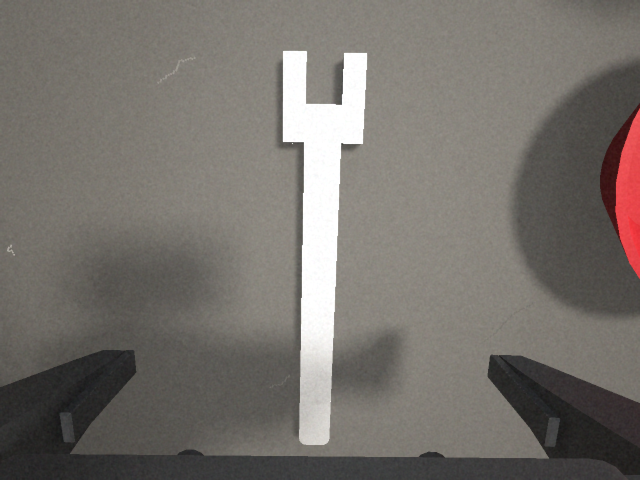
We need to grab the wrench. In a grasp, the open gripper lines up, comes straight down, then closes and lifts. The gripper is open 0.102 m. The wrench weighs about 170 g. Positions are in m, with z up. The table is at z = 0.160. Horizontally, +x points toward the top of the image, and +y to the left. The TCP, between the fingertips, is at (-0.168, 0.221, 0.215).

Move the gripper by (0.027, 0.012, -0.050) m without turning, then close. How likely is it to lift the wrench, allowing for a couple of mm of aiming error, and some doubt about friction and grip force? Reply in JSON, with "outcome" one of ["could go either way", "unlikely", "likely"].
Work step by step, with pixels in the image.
Open fingertips: (162, 236) and (407, 240)
Their height above the table: 0.004 m
Way in: clear.
The fingers overlap it by 0.004 m from their tips.
Width at the pads: 0.013 m
Once gripped, the pads press on it head-on.
Weight: about 170 g
Center of mass: (319, 250), 0.005 m horizontally from the middle of where it's gripped
The pads can hold that.
Answer: {"outcome": "likely"}
